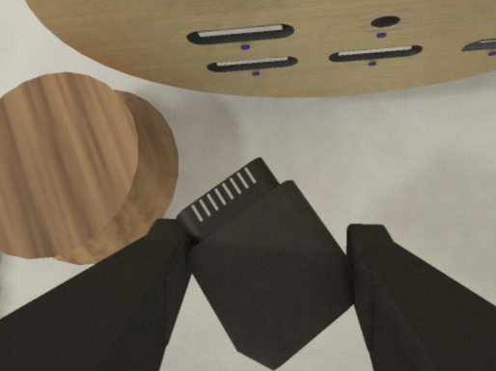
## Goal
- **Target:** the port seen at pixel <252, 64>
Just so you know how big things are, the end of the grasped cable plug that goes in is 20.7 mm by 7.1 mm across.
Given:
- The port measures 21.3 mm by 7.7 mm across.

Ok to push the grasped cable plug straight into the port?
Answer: No. Tilt the grasped cable plug's back end 32° left and 5° to the far side, pivoting on its tip. Turn it 6° counterclockwise, as seen from its back end. Shift the grasped cable plug 8.0 mm right and 3.7 mm to the far side. Then push it straight in.
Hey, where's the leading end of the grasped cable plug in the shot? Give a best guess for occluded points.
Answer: [219, 186]
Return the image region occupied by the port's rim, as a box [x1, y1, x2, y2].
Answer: [206, 56, 298, 72]
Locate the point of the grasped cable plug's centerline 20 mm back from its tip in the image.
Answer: [276, 275]
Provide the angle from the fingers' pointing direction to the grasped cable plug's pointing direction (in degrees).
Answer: 70
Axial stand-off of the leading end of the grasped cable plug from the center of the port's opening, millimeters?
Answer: 27.4 mm
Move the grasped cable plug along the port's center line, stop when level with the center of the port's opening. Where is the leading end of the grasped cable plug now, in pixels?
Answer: [217, 60]
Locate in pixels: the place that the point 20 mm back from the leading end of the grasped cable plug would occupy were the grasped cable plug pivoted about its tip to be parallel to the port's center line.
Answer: [222, 296]
